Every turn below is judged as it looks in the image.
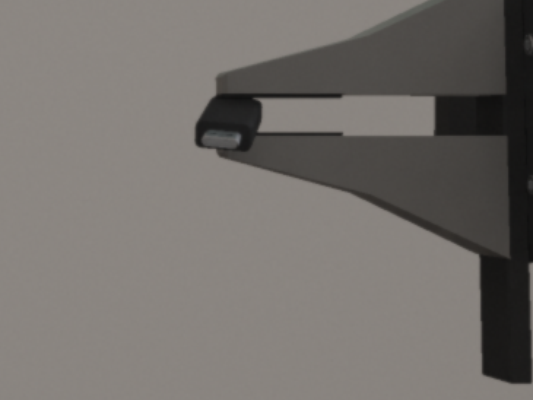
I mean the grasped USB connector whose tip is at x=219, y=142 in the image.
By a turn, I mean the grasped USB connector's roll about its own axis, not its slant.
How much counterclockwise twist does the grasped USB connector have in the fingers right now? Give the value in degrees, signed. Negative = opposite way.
-5
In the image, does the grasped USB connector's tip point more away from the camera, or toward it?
Toward
